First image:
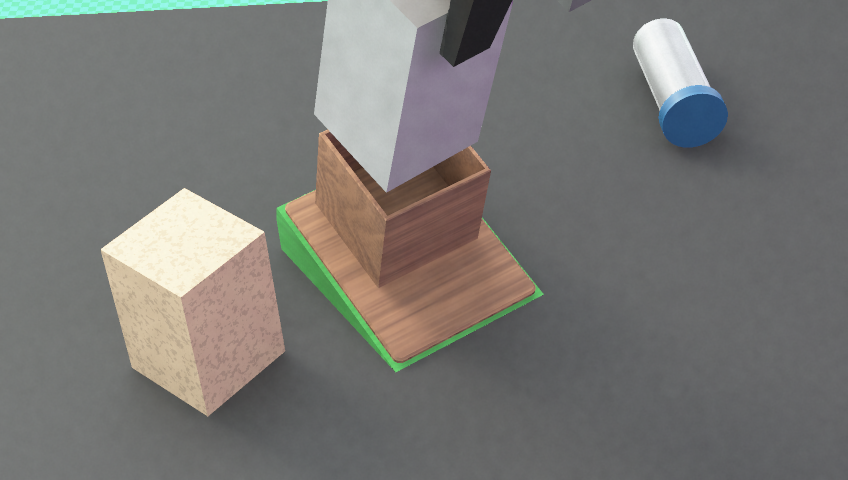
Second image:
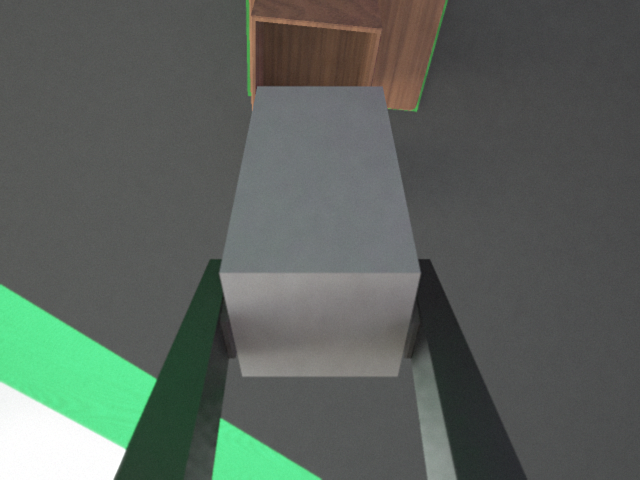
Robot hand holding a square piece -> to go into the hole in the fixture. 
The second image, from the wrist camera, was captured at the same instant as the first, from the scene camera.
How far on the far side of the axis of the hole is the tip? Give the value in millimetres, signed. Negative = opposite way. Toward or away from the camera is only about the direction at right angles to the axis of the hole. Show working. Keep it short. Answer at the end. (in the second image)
The second image: tip at [319, 140], hole at [311, 83]
The first image: tip at [396, 127], hole at [404, 151]
Let g be the gap along the axis, d the offset away from the second image's camera, and s the offset to the right in the second image
s ≈ 3.6 mm
In the second image it looks 18.2 mm out along the axis: 0.48 g + 0.88 d - 0.02 s = 18.2
In the first image it looks 7.4 mm out along the axis: 0.62 g - 0.52 d - 0.59 s = 7.4
Solving: g = 22.5 mm, d = 8.5 mm
Answer: 8.5
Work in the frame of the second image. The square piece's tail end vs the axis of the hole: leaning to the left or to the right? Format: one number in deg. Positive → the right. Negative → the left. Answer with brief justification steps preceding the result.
Tip at [319, 140]
50 mm back along its center line: [319, 244]
If it were straight, that would be at [317, 250]
The difference has a component of 2.5 px to the right
At about 3.77 px/mm, that's 2.5 / 3.77 = 0.7 mm
Its tail end leans asin(0.7 / 50) = 1° that way, so its tip points to the left
Answer: 1
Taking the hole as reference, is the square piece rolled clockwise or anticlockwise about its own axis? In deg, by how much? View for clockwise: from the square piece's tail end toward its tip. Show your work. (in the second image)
Across its tip, its midline runs from [262, 140] to [377, 140]
Matched to the hole, that would run from [262, 135] to [376, 145]
So it's rolled about 5° anticlockwise
Answer: 5° anticlockwise
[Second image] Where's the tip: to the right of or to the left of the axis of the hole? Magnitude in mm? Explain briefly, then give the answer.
Tip at [319, 140], hole at [311, 83]
Gap along the axis ≈ 22.5 mm
Pushed straight in, it lands at [320, 104]
Its miss has a component of 9.9 px to the right
Scale that way ≈ 2.74 px/mm
Offset = 9.9 / 2.74 = 3.6 mm
Answer: 3.6 mm right
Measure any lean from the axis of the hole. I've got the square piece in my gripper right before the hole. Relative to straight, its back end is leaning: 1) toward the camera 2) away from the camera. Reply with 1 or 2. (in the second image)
1
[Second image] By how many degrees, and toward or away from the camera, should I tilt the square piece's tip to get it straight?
3 degrees, toward the camera.
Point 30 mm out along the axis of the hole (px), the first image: [411, 95]
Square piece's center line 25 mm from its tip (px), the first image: [405, 78]
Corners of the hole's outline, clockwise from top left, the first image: [324, 134], [421, 90], [485, 168], [387, 215]
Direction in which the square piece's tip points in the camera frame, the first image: [-0.13, 0.58, 0.80]
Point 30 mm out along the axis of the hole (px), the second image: [309, 131]
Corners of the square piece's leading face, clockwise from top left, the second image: [257, 86], [382, 86], [372, 186], [267, 186]
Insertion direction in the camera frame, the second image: [0.02, -0.73, 0.68]
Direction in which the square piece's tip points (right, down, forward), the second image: [0.00, -0.70, 0.72]
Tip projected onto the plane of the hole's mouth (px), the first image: [391, 168]
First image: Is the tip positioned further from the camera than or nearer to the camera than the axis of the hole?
Nearer
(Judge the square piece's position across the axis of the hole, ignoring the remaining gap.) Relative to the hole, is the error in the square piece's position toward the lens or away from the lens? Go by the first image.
Toward the lens
